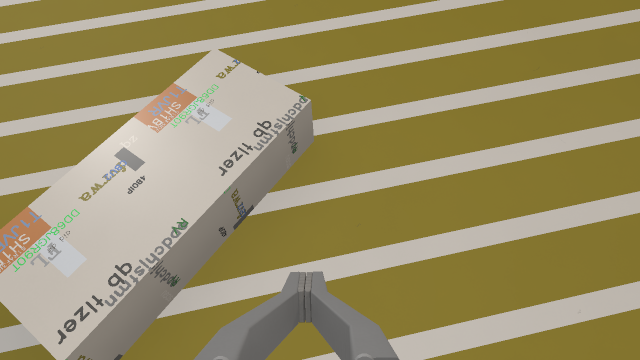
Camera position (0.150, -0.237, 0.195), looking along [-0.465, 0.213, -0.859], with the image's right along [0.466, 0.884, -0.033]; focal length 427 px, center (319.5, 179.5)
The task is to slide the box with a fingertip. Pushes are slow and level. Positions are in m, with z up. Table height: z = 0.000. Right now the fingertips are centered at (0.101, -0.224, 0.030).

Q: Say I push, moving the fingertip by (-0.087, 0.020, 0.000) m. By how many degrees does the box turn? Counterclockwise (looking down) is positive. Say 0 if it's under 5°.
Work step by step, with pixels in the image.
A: The push goes from (306, 286) to (264, 115).
In the image, it goes mostly up.
The center of mass is at (166, 191). Projected to the push's height, it's at (157, 178).
The push's line passes right of the center of mass.
Pushing up, right of the center of mass, turns it counterclockwise.
Answer: 15

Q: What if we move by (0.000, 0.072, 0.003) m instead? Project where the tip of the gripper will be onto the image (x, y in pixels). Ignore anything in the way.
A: (458, 204)

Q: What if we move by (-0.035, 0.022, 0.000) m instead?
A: (314, 193)
